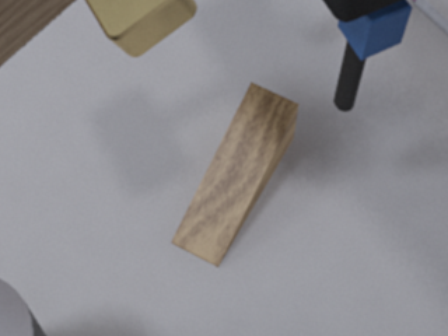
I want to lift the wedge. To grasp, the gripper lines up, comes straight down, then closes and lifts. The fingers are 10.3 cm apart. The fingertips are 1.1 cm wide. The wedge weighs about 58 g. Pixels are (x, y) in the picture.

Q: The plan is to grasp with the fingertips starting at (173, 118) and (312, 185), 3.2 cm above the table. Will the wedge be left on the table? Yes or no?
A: Yes
